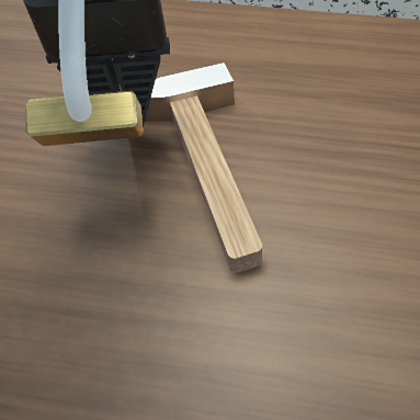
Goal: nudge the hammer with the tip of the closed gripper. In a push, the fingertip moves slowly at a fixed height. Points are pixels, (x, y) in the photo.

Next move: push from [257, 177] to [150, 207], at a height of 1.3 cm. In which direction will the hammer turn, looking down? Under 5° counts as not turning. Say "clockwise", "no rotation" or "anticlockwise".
clockwise
